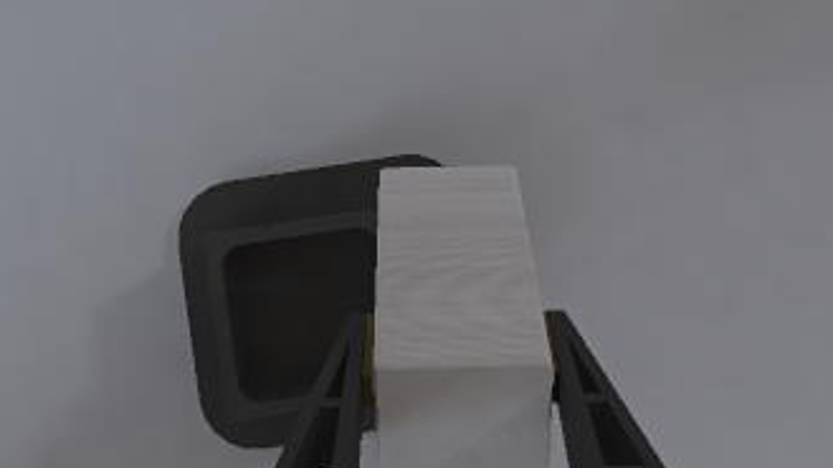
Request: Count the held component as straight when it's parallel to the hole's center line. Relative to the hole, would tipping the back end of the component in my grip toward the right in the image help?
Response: Yes
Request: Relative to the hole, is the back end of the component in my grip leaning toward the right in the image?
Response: No
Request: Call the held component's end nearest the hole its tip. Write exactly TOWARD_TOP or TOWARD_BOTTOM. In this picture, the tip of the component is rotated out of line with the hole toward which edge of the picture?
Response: TOWARD_TOP
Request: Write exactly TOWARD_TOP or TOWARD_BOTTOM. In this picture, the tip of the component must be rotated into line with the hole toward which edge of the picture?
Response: TOWARD_BOTTOM
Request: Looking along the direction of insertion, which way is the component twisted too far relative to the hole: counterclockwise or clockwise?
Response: clockwise
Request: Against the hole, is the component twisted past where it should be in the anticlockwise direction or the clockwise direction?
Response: clockwise
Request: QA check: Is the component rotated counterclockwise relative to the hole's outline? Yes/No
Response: No
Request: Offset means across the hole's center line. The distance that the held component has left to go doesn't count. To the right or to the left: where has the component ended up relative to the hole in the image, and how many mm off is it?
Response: To the right, 25.3 mm
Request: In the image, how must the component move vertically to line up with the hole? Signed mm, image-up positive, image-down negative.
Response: -17.0 mm
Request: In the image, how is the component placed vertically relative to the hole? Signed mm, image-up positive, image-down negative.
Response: +17.0 mm
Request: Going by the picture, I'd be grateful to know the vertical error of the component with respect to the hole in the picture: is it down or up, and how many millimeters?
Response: Up, 17.0 mm
